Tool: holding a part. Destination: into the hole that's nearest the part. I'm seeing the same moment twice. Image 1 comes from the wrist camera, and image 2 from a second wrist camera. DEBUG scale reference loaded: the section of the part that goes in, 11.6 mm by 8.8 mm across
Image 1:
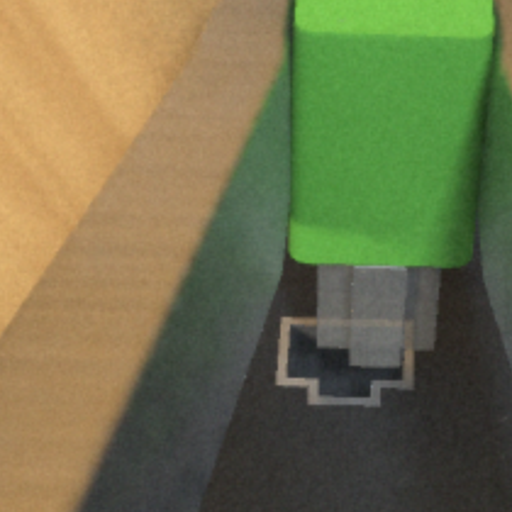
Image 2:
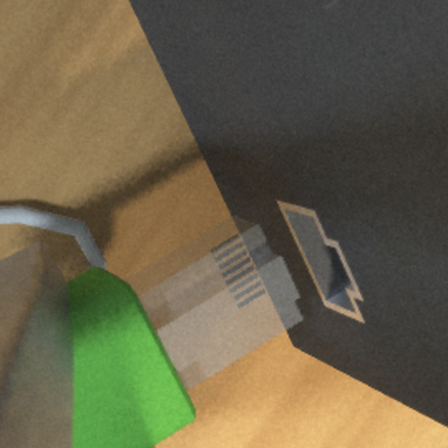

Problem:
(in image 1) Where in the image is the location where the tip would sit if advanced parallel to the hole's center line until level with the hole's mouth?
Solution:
(373, 359)

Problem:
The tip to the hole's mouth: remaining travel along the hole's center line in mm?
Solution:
6 mm

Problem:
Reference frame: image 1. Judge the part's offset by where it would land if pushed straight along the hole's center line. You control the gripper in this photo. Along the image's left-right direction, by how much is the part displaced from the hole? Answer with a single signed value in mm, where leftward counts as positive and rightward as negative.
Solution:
-3 mm

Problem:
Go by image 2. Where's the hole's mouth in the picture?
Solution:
(320, 260)

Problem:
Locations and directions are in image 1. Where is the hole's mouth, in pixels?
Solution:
(346, 352)

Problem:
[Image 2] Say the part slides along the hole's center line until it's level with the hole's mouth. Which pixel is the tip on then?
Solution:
(313, 238)

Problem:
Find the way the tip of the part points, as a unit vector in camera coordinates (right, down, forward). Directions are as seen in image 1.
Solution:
[-0.10, 0.76, 0.64]

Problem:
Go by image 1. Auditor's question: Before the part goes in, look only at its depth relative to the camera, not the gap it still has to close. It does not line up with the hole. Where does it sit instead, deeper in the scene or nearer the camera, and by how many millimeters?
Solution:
Nearer the camera, 1 mm

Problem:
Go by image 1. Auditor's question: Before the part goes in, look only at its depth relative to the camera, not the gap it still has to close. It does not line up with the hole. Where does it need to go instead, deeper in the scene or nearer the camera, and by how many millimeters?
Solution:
Deeper in the scene, 1 mm

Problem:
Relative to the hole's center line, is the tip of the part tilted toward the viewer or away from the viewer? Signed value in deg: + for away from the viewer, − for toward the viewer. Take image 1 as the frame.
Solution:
0

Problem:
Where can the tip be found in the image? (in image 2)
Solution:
(268, 266)

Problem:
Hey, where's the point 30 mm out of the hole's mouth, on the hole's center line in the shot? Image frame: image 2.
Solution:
(81, 406)

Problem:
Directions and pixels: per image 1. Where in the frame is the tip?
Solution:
(375, 324)

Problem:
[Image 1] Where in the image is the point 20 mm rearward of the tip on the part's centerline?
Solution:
(383, 186)

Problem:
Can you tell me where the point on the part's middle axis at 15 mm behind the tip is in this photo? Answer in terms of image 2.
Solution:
(148, 339)
